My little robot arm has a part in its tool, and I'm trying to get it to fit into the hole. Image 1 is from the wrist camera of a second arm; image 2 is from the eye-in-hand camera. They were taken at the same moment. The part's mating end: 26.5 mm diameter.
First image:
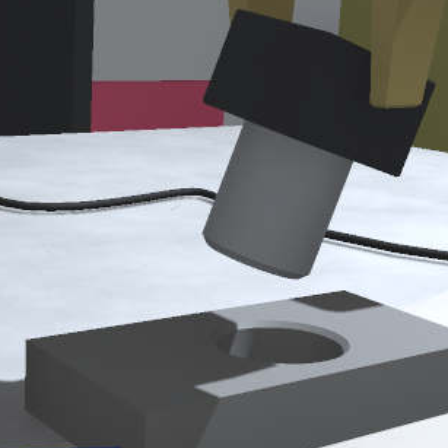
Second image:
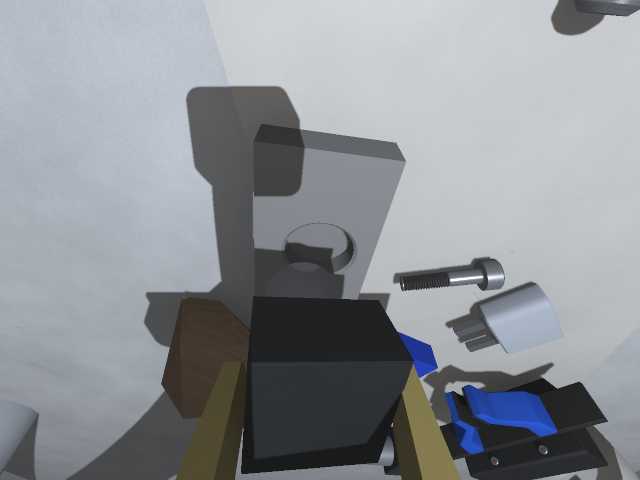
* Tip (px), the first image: (253, 260)
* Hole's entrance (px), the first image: (280, 340)
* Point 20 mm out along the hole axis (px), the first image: (285, 256)
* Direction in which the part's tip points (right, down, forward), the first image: [-0.36, 0.93, 0.08]
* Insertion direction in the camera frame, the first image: [-0.06, 0.98, 0.19]
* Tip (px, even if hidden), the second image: (300, 290)
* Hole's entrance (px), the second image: (319, 253)
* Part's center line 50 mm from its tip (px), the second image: (321, 411)
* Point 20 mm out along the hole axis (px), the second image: (319, 289)
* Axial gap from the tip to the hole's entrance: 18 mm
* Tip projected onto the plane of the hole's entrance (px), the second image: (302, 258)
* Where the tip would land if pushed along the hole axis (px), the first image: (248, 335)
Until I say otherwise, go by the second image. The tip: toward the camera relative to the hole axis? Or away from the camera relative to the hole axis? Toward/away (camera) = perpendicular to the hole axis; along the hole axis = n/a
Away
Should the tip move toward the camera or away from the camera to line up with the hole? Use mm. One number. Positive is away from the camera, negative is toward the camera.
-3
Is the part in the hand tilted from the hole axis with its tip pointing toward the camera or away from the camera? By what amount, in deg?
Away, 17°
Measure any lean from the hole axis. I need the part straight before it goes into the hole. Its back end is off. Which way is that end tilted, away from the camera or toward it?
Toward the camera.
